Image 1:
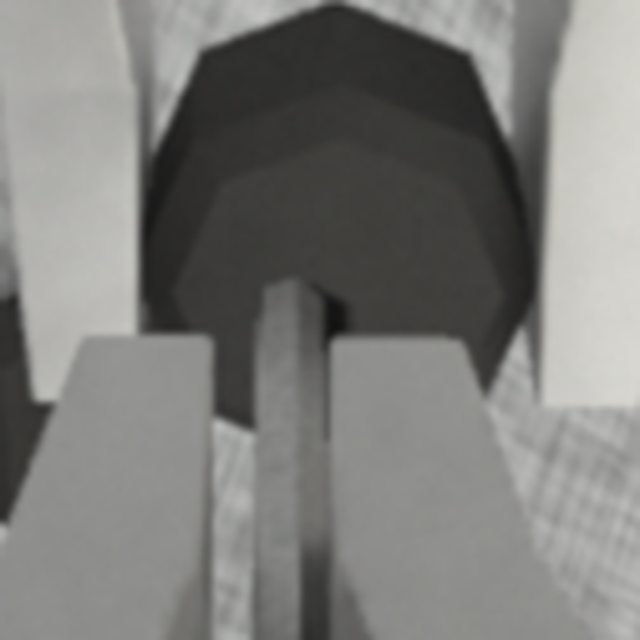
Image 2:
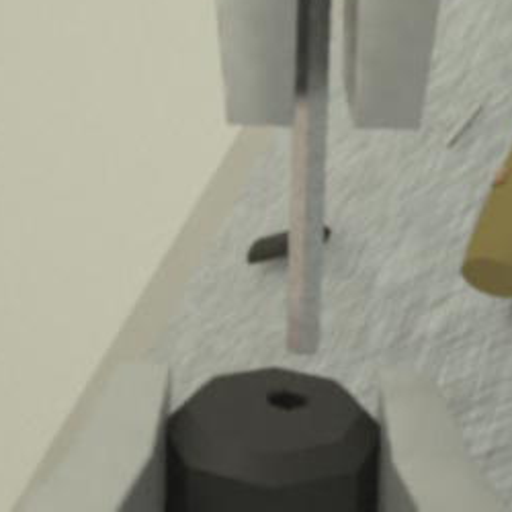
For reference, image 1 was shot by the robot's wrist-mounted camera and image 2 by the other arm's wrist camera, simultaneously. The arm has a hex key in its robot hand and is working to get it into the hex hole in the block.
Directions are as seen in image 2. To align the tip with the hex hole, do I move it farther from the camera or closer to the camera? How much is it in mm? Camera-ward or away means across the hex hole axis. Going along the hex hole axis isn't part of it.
farther, 4.8 mm
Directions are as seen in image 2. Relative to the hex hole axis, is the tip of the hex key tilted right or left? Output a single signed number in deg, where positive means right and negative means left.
0
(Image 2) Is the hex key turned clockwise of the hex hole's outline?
Yes.
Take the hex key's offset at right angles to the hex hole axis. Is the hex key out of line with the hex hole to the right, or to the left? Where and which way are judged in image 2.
right
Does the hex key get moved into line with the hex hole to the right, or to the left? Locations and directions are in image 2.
left
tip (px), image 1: (290, 307)
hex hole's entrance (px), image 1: (311, 326)
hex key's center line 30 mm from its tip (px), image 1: (291, 619)
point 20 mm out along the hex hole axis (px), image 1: (314, 510)
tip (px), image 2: (302, 348)
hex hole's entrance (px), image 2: (288, 398)
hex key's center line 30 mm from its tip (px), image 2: (312, 45)
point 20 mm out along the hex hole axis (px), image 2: (293, 211)
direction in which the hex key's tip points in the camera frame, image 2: [-0.03, 0.98, 0.18]
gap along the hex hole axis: 7.8 mm
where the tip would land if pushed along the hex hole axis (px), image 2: (300, 421)
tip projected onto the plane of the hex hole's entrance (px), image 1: (289, 244)
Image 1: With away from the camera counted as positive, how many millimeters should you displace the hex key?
4.8 mm
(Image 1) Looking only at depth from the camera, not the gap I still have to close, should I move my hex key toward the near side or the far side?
Toward the far side.
